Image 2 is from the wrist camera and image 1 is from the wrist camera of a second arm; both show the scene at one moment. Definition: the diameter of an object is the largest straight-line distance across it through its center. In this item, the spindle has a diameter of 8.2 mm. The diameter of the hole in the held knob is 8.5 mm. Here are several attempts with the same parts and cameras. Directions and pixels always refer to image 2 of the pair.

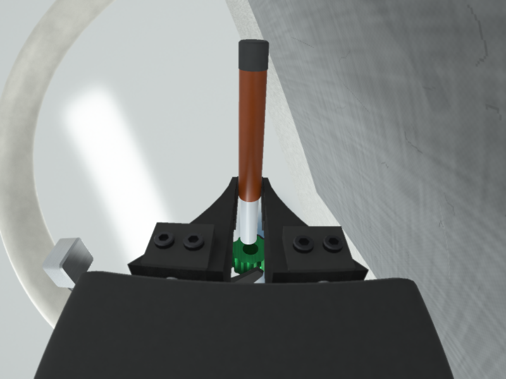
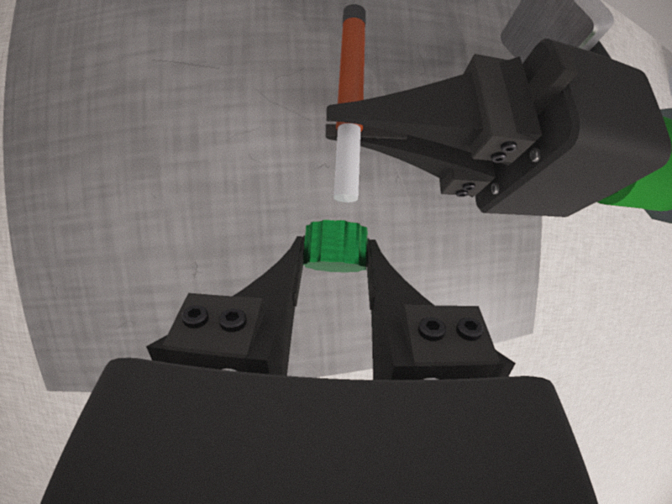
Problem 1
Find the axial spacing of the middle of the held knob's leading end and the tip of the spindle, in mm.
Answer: 10.6

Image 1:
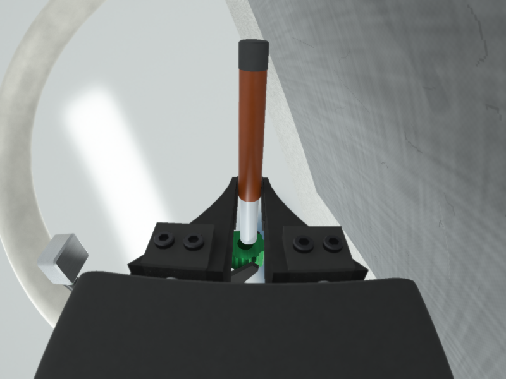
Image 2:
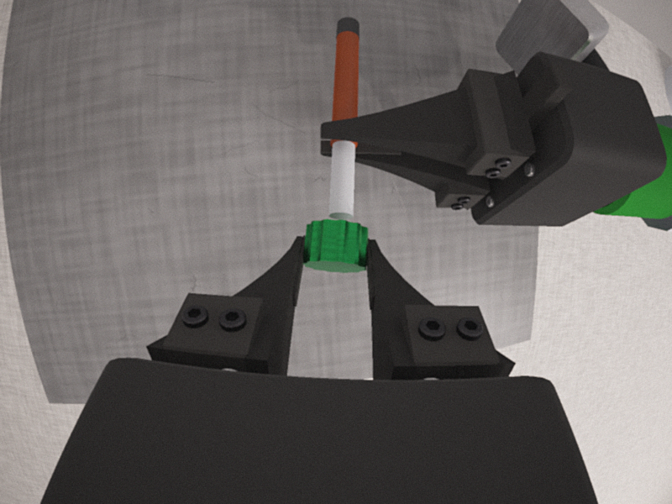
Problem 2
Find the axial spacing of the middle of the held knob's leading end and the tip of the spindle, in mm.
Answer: 4.9

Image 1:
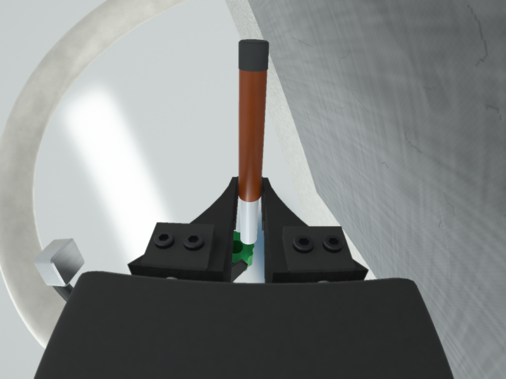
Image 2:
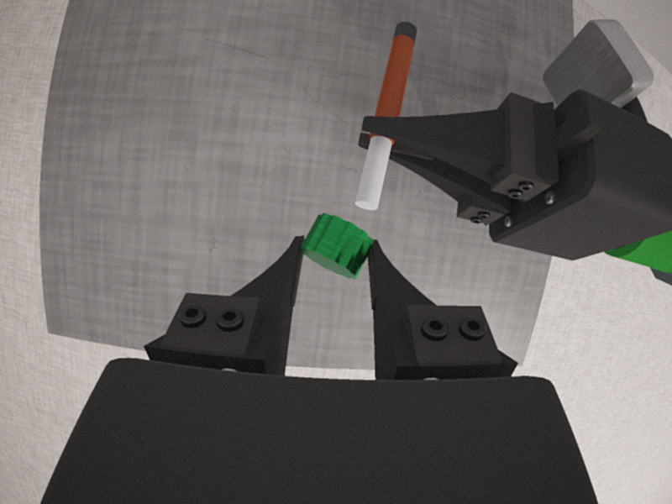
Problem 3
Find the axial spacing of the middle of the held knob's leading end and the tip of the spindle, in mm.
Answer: 12.6

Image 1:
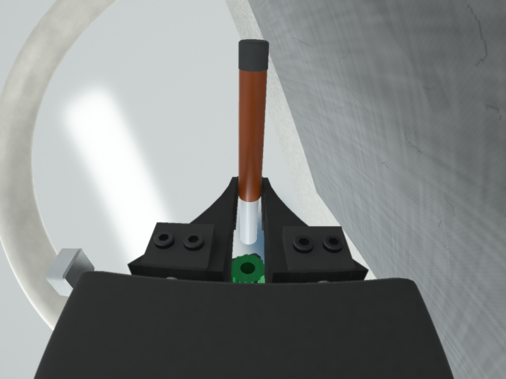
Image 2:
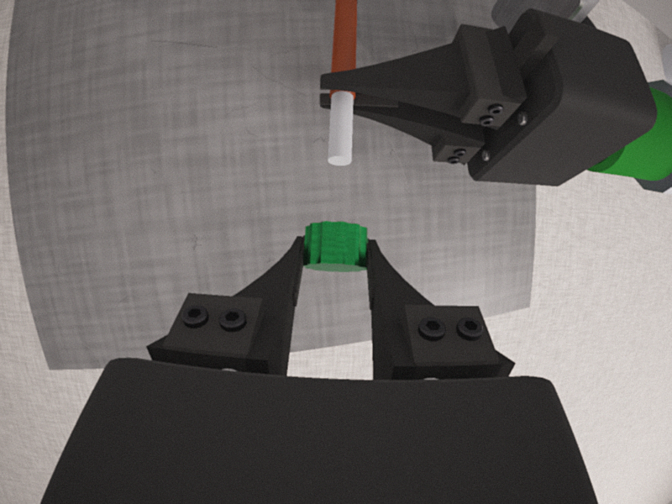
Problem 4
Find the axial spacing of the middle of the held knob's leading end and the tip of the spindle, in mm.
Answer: 24.8
